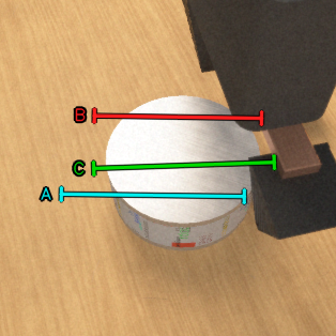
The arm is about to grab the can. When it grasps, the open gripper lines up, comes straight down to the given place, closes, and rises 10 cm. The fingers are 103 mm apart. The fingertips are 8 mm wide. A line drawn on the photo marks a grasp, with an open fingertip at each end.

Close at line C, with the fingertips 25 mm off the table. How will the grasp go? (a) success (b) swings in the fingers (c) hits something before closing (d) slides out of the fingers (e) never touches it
a
